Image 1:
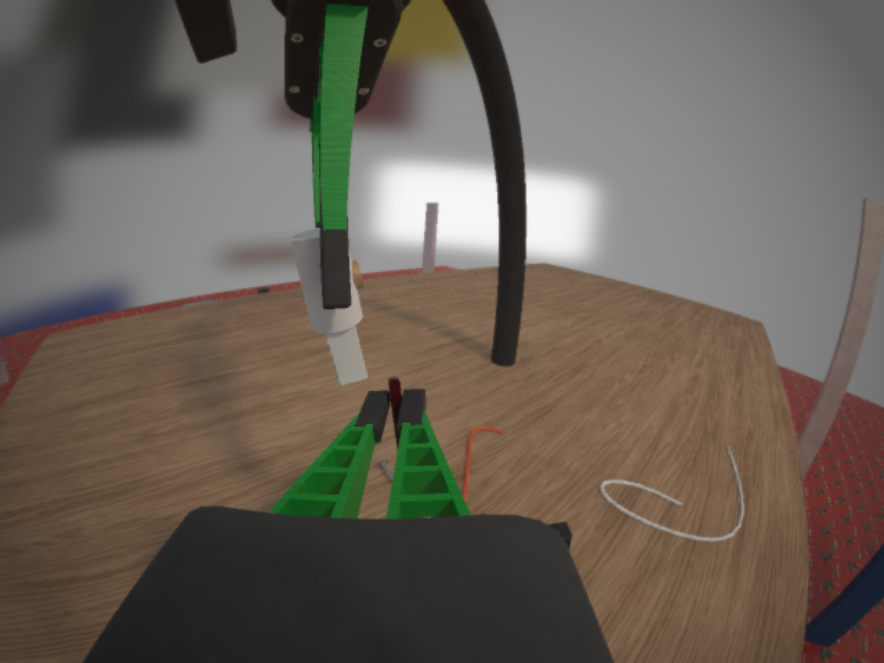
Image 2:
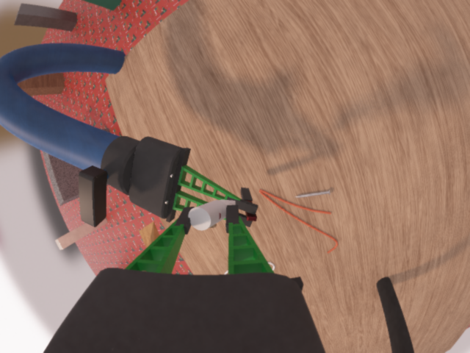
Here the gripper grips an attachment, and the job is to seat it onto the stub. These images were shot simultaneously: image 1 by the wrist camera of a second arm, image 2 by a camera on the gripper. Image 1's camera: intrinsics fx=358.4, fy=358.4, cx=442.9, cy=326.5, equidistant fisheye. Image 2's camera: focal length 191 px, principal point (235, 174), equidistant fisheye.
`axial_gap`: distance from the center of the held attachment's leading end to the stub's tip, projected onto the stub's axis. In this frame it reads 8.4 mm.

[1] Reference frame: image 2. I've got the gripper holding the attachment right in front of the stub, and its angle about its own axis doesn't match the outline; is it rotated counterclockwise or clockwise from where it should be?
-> It's rotated 9° counterclockwise from where it should be.
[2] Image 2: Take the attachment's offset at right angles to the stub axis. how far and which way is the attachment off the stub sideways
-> 23.0 mm left
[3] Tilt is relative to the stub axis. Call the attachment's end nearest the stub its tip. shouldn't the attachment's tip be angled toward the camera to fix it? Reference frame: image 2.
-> yes
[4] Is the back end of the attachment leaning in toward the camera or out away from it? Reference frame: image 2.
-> toward
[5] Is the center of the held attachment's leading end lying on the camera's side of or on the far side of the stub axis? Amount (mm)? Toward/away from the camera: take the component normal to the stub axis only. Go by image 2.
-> camera's side, 23.7 mm
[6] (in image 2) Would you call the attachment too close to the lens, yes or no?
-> Yes
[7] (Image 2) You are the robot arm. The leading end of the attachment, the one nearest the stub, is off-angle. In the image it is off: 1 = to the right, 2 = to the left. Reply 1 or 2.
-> 1
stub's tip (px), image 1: (393, 377)
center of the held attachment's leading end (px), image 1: (350, 371)
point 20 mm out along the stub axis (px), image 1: (388, 334)
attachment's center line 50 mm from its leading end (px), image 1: (319, 242)
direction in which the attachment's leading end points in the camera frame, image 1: [0.10, 0.89, 0.45]
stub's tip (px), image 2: (252, 219)
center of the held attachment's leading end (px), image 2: (228, 205)
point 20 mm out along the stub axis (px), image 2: (254, 228)
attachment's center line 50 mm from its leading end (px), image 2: (201, 217)
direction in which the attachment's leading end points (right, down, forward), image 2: [0.38, -0.05, 0.92]
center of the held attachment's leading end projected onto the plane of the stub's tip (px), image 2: (228, 202)
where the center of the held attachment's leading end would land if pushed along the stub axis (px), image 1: (353, 393)
